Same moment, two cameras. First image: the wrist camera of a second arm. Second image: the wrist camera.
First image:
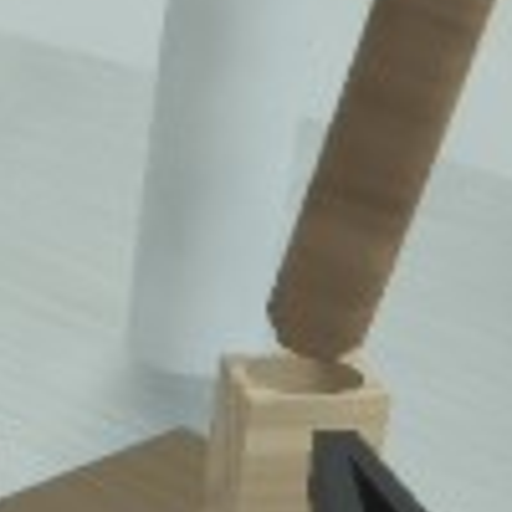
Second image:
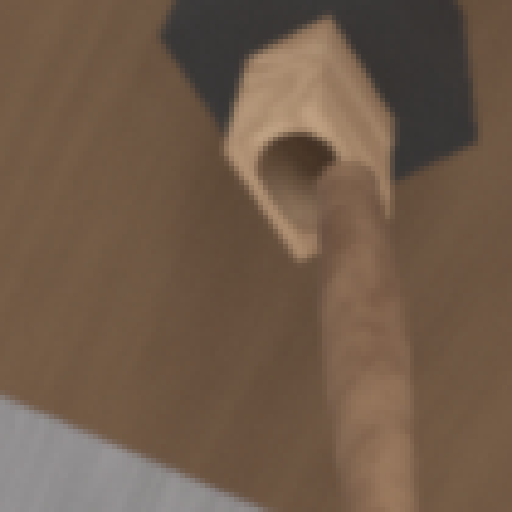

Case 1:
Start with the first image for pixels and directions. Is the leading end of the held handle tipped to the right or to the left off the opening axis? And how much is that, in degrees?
left, 11 degrees
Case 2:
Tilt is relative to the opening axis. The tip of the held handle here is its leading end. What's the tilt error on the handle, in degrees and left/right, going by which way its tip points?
11° left
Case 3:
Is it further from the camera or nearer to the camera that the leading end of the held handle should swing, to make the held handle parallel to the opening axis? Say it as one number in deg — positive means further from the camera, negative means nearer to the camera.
-5
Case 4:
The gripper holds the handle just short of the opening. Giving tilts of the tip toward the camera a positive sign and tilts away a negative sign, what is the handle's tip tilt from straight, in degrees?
-5°
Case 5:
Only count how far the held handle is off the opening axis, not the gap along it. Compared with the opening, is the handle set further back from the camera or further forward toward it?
Further forward
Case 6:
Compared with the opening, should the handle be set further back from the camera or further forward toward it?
Further back
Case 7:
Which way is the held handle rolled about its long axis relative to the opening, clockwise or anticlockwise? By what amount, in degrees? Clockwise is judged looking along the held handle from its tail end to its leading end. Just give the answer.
clockwise, 27 degrees
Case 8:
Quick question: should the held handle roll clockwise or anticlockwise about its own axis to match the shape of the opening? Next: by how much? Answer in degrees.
anticlockwise, 27 degrees
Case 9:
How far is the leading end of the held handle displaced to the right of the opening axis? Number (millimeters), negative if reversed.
-0.4
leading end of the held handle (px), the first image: [306, 348]
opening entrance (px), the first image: [304, 374]
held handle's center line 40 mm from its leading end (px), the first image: [405, 79]
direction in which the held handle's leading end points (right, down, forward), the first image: [-0.25, 0.81, 0.54]
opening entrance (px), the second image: [308, 183]
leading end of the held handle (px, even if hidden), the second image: [348, 202]
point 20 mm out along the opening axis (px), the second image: [300, 248]
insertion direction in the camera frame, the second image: [0.06, -0.66, 0.75]
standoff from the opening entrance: 6.6 mm
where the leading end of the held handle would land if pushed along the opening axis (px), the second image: [350, 181]
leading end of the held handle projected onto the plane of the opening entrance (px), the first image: [299, 392]
